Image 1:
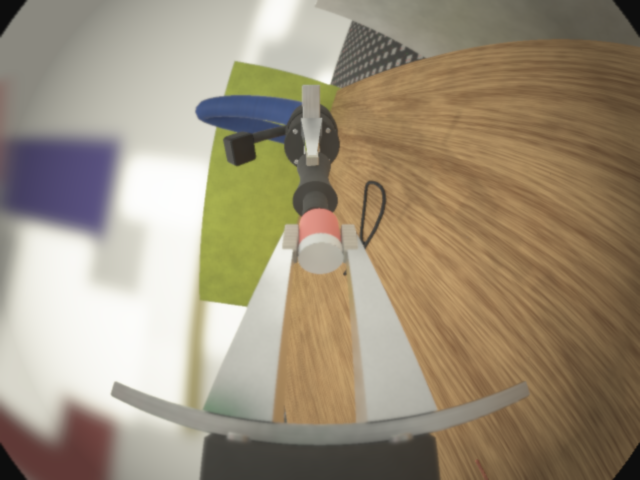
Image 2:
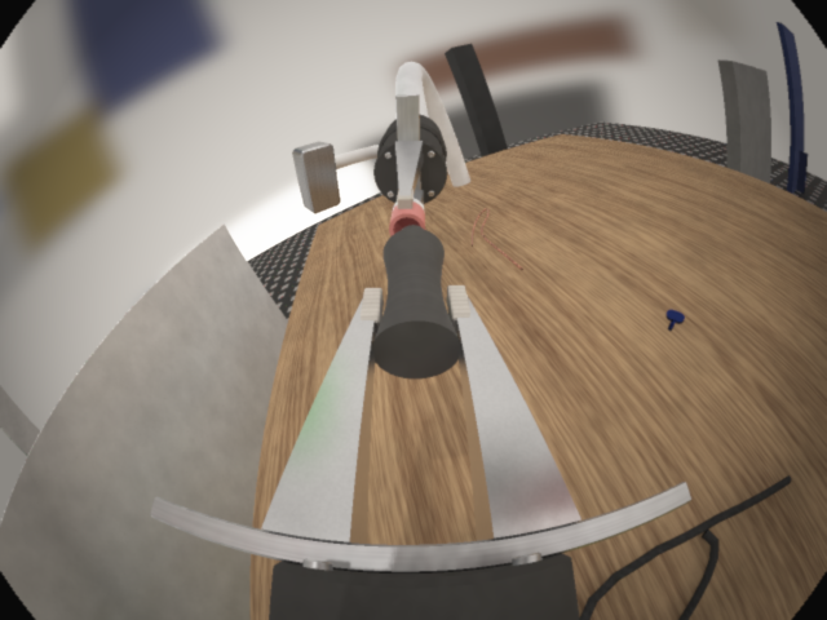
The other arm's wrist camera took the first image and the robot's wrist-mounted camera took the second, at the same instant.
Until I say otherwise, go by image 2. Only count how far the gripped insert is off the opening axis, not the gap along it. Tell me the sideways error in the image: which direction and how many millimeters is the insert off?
Right, 3 mm

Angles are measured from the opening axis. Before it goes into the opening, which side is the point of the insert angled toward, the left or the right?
It's angled toward the left.

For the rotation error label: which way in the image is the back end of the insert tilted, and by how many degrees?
Right, 2°

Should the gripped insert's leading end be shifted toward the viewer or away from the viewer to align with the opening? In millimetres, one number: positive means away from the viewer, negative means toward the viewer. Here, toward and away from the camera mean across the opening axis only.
2

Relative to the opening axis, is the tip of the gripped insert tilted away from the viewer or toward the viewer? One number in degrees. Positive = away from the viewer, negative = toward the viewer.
0
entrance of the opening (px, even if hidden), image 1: (318, 224)
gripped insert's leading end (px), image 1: (315, 217)
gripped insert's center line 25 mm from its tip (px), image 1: (315, 195)
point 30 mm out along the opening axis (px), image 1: (317, 194)
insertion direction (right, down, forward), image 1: [0.04, 0.66, -0.75]
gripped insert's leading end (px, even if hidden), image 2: (413, 237)
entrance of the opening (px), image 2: (407, 229)
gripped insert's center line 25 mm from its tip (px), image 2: (414, 265)
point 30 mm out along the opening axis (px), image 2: (404, 260)
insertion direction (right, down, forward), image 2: [0.02, -0.67, 0.74]
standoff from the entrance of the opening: 11 mm
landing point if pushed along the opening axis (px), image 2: (413, 227)
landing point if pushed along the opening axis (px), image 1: (316, 230)
